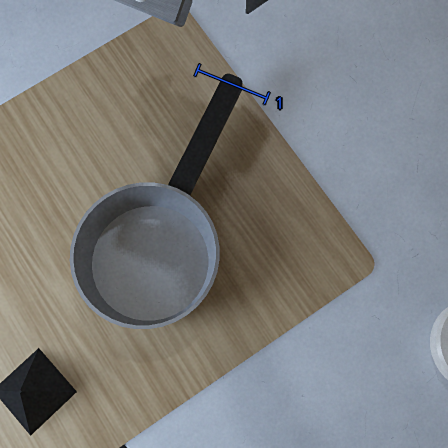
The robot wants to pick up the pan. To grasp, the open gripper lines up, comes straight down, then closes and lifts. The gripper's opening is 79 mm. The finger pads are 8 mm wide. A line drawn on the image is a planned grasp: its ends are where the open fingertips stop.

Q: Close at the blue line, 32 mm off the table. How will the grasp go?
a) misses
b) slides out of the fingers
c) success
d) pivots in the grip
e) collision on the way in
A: d
